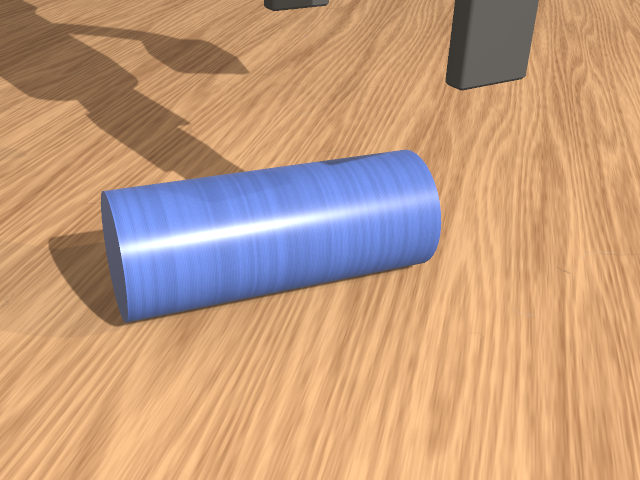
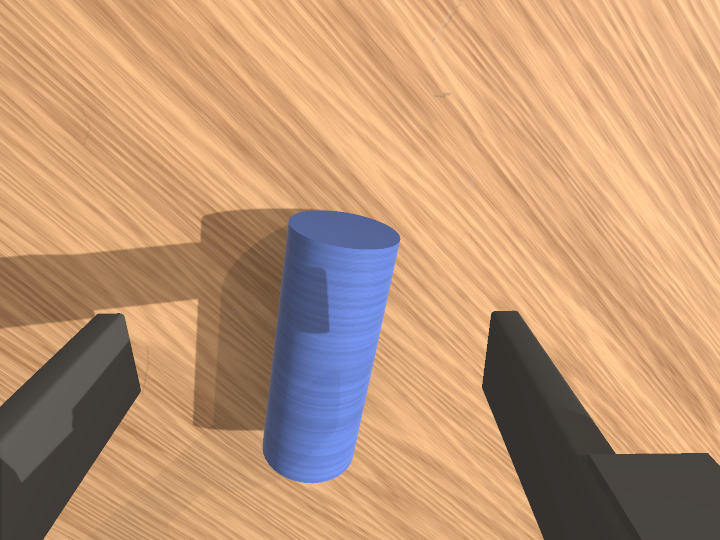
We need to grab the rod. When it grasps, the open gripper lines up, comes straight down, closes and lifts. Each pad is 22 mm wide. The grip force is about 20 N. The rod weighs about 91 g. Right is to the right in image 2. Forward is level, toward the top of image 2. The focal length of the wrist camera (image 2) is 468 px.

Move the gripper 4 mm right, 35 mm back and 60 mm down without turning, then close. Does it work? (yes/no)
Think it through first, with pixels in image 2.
Open fingertips: (229, 342) and (444, 341)
Their height above the table: 12 mm
Way in: clear.
The fingers overlap it by 25 mm from their tips.
Width at the pads: 39 mm
Once gripped, the pads press on it about 5° from head-on.
Weight: about 91 g
Center of mass: (325, 348), 1 mm horizontally from the middle of where it's gripped
The pads can hold that.
Answer: yes
